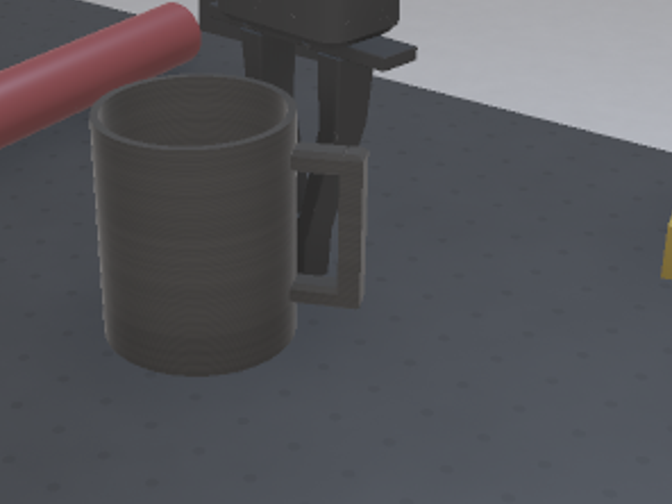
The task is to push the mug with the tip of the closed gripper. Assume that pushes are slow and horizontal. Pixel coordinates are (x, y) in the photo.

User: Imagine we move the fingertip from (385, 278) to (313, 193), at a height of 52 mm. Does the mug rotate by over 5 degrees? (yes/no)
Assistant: yes
